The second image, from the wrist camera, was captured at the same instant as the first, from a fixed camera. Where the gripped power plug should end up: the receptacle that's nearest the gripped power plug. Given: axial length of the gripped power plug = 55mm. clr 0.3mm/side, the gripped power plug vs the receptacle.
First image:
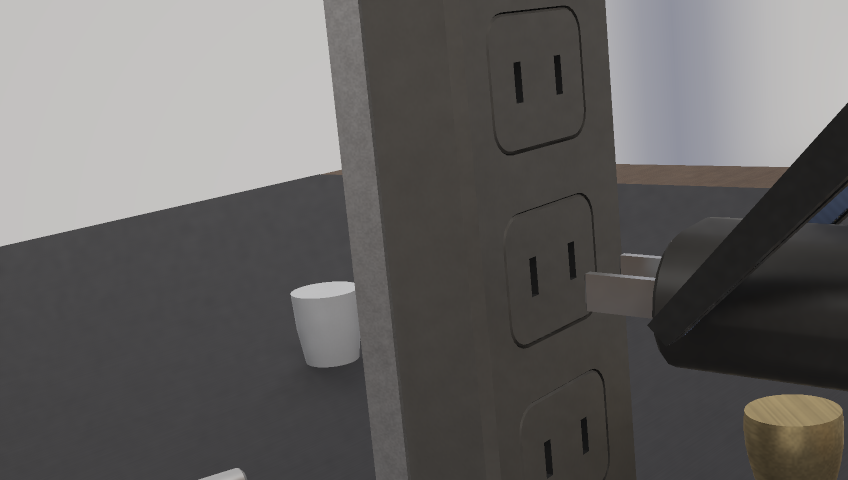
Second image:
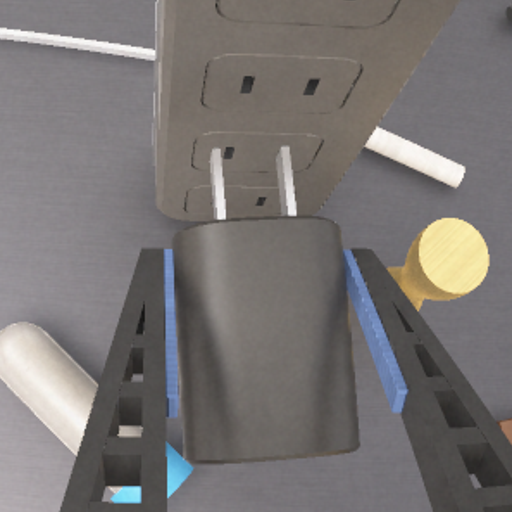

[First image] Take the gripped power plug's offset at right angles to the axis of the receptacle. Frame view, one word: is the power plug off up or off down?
down
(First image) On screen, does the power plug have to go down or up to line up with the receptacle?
Up
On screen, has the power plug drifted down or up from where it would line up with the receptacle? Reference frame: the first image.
Down
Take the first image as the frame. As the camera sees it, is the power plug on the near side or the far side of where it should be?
the near side
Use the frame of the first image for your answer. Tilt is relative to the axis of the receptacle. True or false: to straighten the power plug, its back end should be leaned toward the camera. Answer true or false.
true
